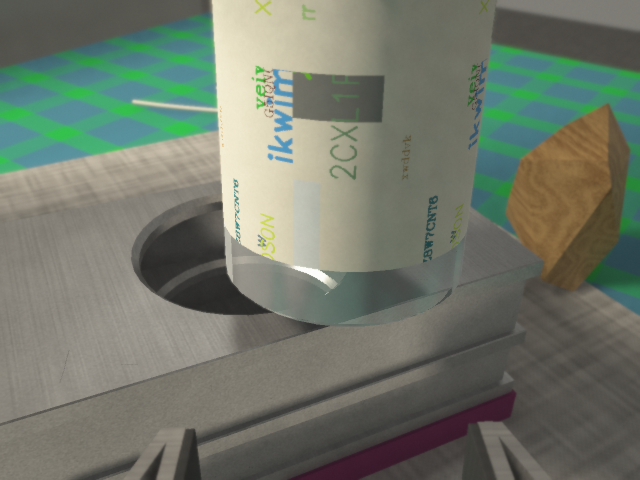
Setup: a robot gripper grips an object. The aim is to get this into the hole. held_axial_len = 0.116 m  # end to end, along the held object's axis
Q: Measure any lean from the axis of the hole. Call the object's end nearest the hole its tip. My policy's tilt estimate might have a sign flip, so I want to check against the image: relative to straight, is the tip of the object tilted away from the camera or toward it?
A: The tip is tilted toward the camera.
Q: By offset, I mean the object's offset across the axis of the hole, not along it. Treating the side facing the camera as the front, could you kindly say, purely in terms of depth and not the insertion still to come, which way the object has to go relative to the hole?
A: Toward the back
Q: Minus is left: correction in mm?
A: -27.6 mm
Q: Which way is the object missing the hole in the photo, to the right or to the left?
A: It's missing it to the right.
